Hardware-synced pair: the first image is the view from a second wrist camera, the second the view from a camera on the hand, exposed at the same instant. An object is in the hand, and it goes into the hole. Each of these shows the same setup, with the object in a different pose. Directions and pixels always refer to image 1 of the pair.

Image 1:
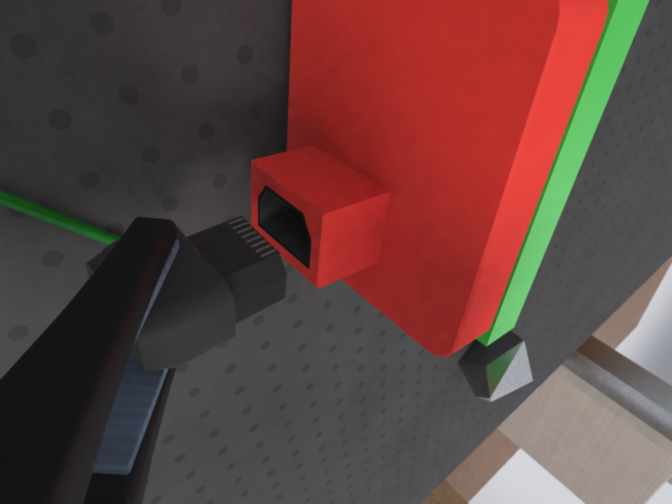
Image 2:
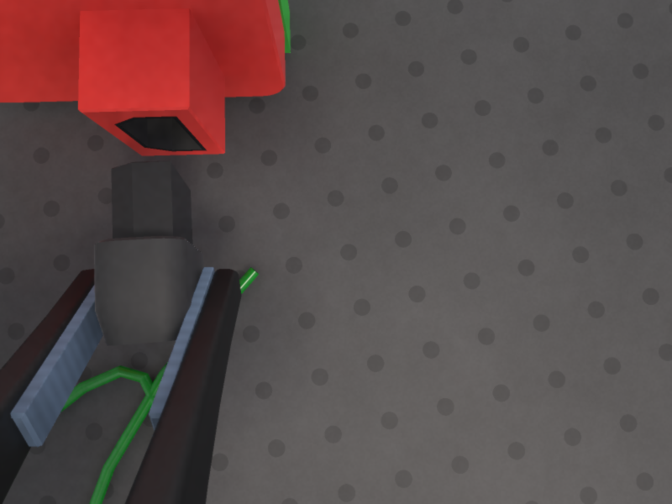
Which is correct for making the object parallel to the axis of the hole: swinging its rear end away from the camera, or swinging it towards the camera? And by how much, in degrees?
0 degrees
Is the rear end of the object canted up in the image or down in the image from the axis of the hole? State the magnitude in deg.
Down, 4 degrees
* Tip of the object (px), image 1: [259, 252]
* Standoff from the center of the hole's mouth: 11 mm

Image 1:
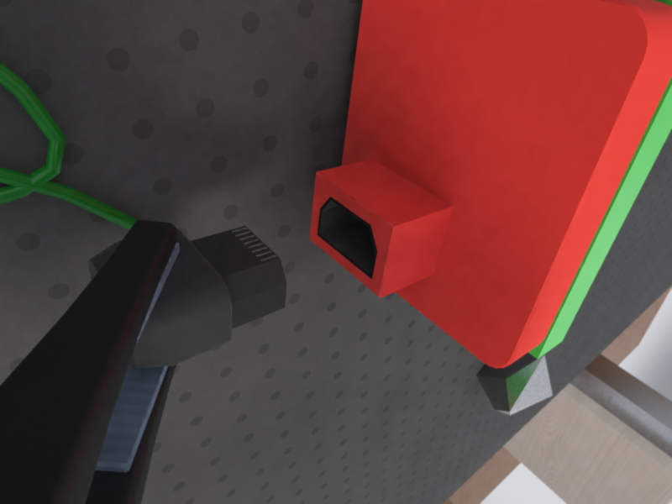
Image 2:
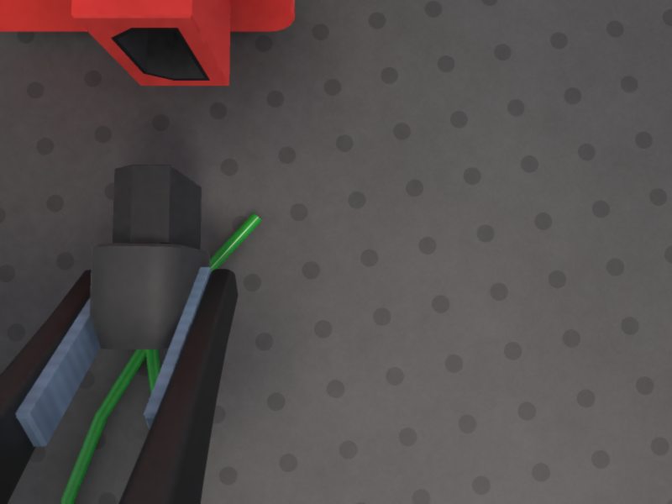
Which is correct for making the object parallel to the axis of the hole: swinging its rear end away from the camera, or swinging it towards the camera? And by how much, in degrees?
0 degrees
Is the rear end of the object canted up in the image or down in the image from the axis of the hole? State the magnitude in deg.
0 degrees
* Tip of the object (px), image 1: [261, 262]
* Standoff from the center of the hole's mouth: 24 mm

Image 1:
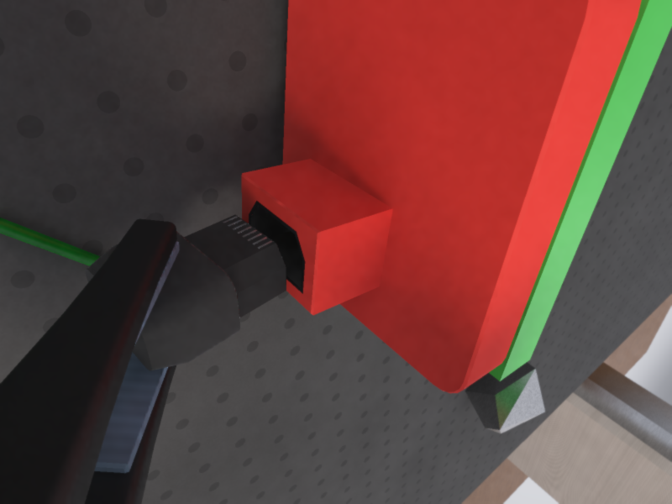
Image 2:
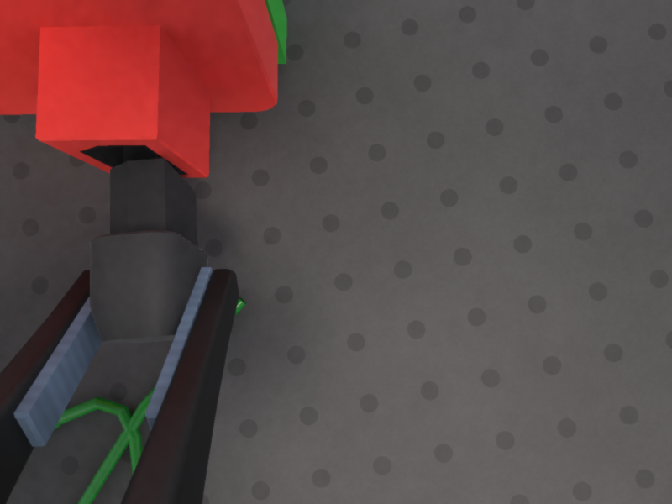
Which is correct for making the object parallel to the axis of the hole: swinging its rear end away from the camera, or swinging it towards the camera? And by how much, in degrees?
Away, 2 degrees
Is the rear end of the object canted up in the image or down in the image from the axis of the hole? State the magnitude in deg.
Down, 8 degrees
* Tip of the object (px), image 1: [257, 248]
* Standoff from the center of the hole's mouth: 3 mm

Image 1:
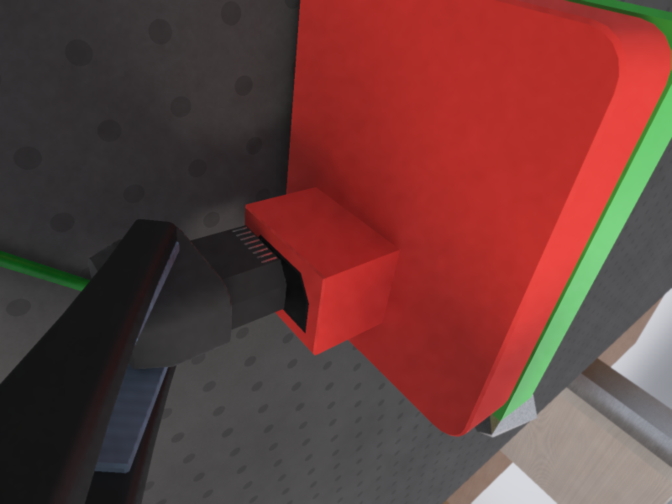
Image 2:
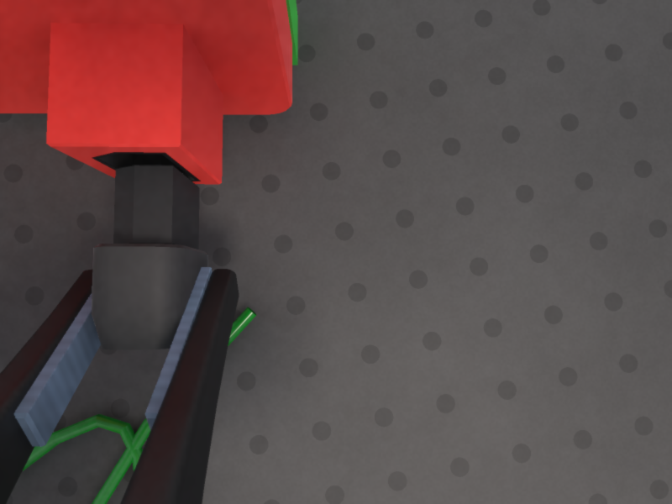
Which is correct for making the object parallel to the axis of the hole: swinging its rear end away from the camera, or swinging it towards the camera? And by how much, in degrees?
0 degrees
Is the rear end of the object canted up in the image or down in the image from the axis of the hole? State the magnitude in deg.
0 degrees
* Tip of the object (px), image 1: [261, 262]
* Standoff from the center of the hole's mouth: 0 mm

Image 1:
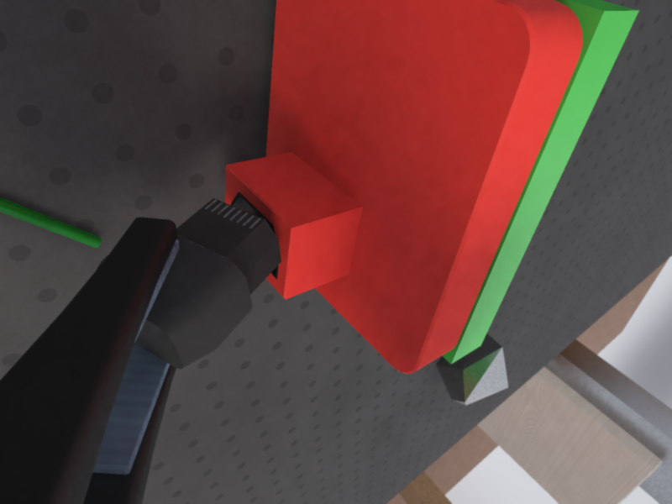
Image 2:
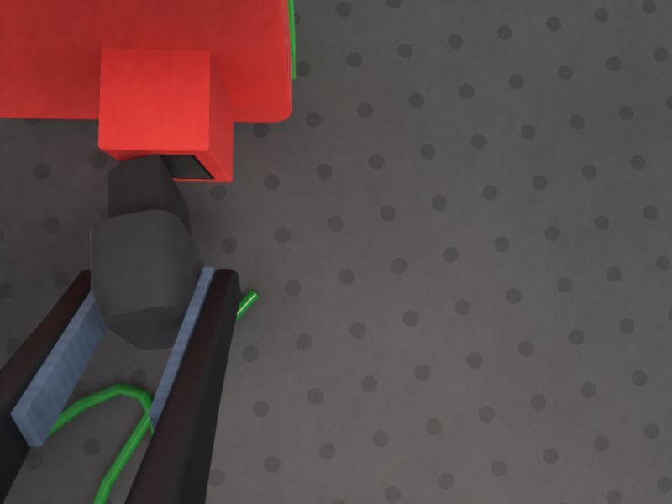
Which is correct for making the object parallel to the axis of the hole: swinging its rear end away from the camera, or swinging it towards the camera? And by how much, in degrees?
Away, 10 degrees
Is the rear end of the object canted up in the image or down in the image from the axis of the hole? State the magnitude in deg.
Down, 23 degrees
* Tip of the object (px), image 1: [243, 227]
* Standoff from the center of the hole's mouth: 5 mm

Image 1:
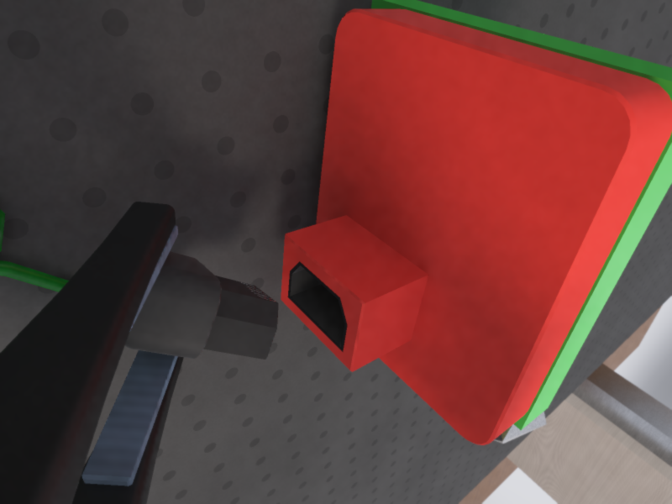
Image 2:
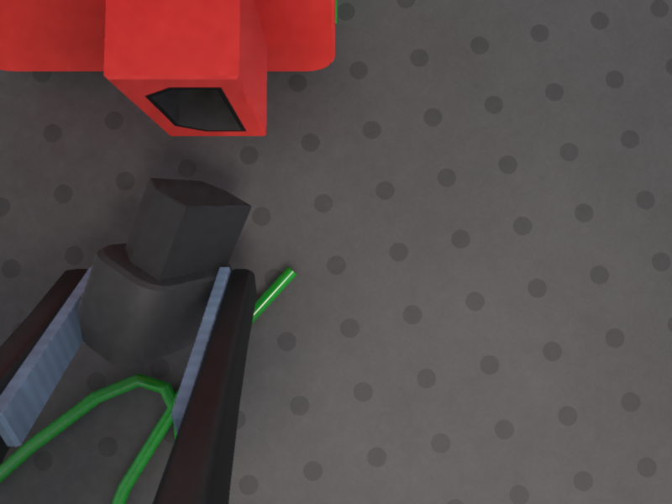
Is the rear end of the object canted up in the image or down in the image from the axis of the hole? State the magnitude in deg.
Up, 31 degrees
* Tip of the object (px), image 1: [258, 318]
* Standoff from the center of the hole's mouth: 14 mm
